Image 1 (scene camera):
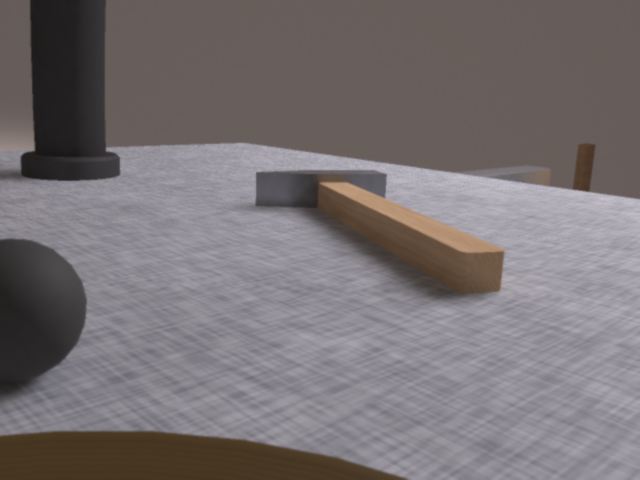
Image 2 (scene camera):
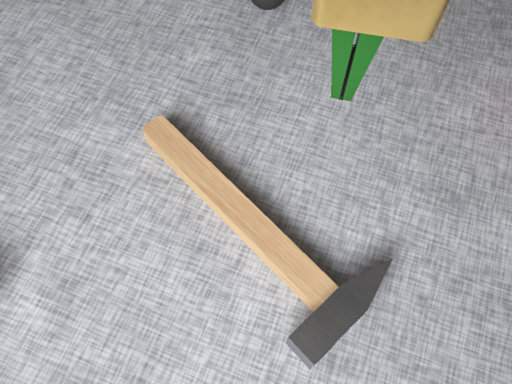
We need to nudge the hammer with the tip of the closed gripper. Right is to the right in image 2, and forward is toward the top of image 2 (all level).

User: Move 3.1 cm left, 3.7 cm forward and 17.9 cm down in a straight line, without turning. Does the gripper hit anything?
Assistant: Yes
